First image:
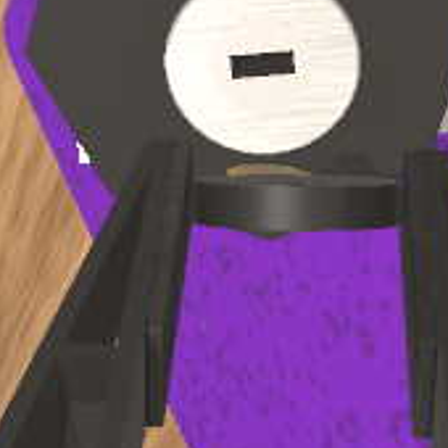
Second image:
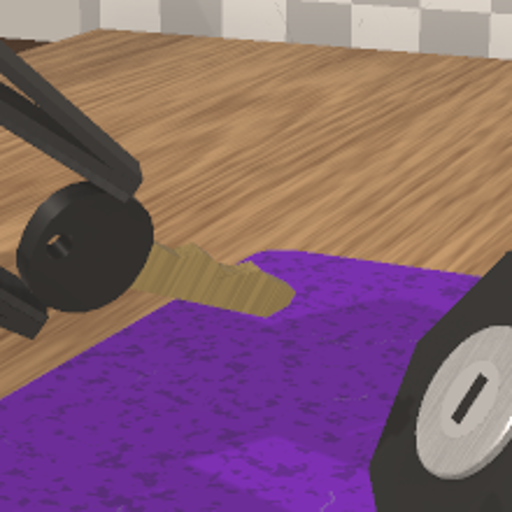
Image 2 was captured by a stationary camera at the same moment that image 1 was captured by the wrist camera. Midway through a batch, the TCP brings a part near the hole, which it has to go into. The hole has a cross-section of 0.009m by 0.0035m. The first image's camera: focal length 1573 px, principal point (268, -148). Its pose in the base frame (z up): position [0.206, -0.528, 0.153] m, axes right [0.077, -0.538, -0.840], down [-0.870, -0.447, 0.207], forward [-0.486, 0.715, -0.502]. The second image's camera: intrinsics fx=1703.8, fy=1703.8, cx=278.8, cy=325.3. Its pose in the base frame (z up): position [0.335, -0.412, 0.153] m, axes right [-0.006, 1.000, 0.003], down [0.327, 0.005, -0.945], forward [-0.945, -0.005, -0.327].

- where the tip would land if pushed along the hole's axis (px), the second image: (473, 400)
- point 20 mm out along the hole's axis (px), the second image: (377, 346)
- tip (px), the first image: (250, 176)
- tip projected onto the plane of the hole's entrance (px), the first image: (259, 55)
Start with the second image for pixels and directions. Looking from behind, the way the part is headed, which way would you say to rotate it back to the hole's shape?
Counterclockwise.
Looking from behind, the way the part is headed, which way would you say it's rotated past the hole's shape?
Clockwise.
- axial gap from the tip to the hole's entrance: 39.2 mm
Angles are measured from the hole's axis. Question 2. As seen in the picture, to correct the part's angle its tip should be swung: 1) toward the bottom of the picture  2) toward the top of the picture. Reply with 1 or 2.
1
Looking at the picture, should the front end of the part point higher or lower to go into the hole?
lower
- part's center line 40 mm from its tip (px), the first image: (295, 200)
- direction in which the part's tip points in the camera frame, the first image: [-0.12, 0.15, 0.98]
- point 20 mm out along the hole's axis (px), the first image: (258, 121)
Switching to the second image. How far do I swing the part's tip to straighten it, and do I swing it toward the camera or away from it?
20°, toward the camera
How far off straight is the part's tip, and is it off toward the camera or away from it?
20°, away from the camera
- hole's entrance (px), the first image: (262, 64)
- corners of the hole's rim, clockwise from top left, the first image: (229, 55), (293, 50), (295, 73), (232, 78)
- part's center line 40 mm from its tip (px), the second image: (86, 247)
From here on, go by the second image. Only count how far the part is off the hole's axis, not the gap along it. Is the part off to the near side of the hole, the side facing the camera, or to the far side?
near
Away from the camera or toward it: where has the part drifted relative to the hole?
Toward it
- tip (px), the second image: (287, 293)
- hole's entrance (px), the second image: (469, 398)
